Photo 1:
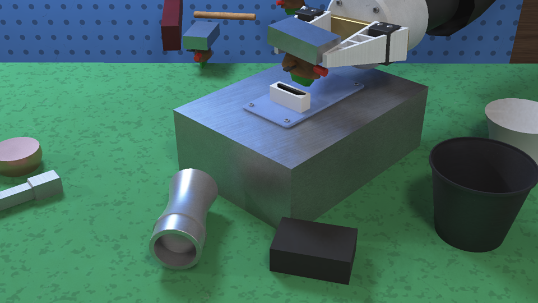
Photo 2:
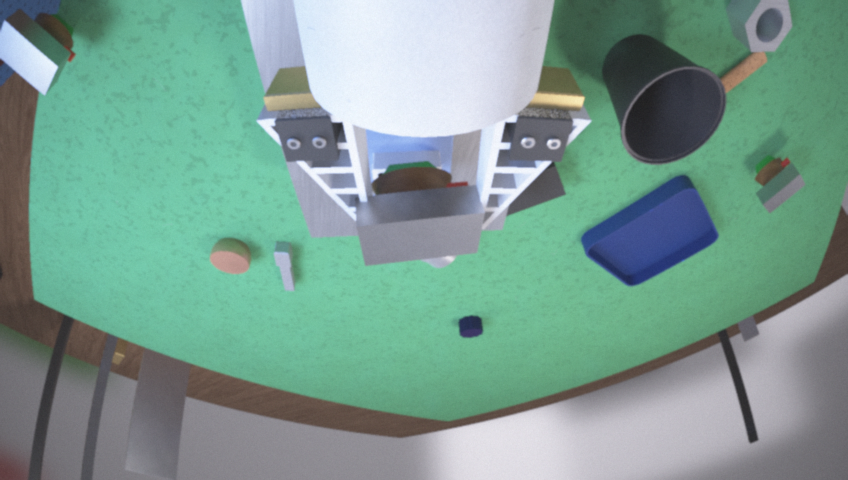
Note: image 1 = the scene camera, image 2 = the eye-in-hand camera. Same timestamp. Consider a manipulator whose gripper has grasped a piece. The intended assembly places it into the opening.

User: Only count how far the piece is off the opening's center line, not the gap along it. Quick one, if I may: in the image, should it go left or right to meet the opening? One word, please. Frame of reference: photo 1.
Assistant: left
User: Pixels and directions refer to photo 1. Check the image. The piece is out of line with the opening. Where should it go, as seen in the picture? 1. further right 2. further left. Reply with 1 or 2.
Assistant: 2
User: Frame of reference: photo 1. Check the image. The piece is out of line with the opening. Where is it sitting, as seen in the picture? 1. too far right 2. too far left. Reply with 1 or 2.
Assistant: 1
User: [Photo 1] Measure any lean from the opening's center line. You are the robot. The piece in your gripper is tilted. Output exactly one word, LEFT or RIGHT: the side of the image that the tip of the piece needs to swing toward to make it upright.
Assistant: RIGHT
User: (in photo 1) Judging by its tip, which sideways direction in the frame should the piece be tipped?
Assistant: Right
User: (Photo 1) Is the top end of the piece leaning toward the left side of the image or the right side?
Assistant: Right side
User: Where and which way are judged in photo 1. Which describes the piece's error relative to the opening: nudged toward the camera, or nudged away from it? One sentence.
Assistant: It's nudged away from the camera.
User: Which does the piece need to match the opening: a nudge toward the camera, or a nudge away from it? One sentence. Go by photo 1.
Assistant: It needs a nudge toward the camera.
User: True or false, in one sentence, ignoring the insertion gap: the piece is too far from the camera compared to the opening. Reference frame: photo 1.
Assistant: True, it is too far from the camera.
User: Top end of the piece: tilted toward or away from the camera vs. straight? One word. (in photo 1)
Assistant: toward
